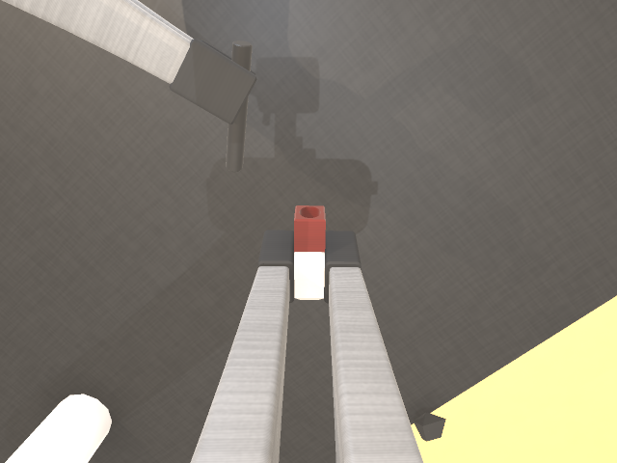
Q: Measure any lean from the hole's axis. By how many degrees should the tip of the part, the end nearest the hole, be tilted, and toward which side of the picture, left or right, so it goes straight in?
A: 7° to the right
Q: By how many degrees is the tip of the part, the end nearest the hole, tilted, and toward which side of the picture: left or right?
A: 7° to the left
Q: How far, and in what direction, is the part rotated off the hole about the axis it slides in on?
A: 8 degrees counterclockwise
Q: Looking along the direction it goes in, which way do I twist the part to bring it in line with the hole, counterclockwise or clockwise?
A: Twist it 8° clockwise.
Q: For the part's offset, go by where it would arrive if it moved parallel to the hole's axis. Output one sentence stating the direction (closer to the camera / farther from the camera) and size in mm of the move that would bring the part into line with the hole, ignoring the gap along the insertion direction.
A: Move it 23 mm closer to the camera.
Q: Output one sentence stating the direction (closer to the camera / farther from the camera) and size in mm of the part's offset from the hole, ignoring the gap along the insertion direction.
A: The part is 23 mm farther from the camera.
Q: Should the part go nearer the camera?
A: Yes
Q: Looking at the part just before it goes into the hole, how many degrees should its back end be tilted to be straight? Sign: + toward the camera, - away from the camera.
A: -9°
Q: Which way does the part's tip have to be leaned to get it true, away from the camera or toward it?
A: Toward
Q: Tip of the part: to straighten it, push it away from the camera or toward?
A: Toward
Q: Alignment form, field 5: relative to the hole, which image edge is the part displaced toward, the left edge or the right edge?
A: Left edge
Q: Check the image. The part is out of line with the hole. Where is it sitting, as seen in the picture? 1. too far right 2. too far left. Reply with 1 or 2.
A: 2
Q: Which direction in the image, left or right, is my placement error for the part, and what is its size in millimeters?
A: Left, 21 mm
